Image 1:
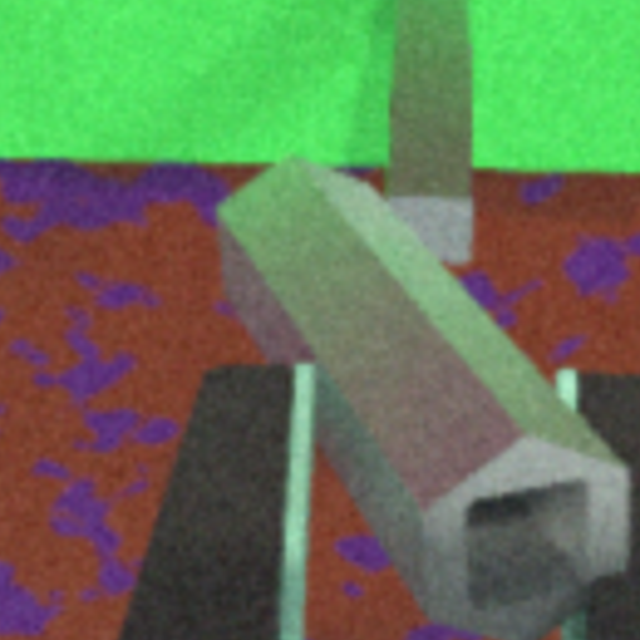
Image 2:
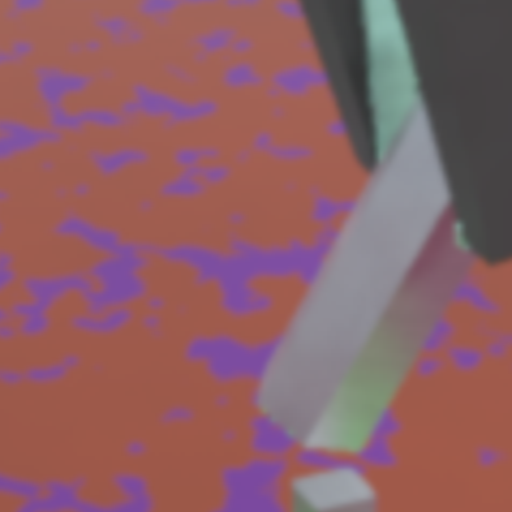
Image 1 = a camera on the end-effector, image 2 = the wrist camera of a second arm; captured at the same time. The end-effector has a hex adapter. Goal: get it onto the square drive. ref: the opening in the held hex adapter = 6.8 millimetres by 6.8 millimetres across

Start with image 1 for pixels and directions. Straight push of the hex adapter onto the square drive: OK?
No. Tilt the hex adapter's rear end 18 degrees to the left and 22 degrees away from the viewer, pivoting on its leading end. Shift the hex adapter 9.7 mm to the right and 1.8 mm away from the viewer. Then guide it straight on.
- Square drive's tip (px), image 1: (428, 230)
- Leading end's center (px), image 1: (295, 237)
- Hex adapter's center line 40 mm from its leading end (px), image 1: (490, 496)
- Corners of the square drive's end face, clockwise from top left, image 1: (386, 196), (473, 198), (470, 262), (385, 260)
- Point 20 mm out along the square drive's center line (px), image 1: (426, 432)
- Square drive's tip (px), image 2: (333, 488)
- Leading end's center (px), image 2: (311, 411)
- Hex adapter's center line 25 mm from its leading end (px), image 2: (424, 216)
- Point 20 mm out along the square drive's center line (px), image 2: (328, 298)
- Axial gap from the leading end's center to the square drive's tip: 3.4 mm
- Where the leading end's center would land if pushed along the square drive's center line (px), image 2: (312, 441)
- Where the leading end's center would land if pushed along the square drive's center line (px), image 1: (297, 205)
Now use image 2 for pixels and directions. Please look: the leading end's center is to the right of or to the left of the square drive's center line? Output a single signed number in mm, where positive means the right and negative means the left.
-1.9
